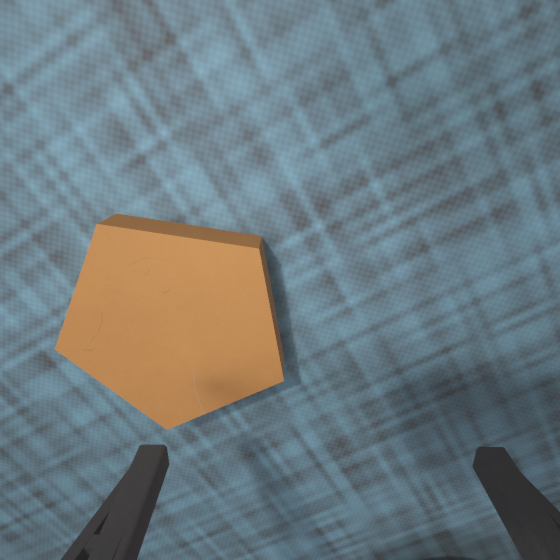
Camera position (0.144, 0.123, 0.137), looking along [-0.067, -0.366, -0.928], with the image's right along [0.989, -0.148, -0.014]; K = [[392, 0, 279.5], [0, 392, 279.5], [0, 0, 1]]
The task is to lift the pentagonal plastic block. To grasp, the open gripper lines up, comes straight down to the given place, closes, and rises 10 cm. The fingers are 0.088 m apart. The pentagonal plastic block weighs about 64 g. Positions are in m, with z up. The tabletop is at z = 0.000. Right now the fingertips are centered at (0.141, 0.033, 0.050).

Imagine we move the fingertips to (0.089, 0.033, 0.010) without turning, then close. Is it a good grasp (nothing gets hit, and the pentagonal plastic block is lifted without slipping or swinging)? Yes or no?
No

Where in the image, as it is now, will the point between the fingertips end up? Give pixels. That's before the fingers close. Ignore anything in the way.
(178, 388)

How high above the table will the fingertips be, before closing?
0.010 m
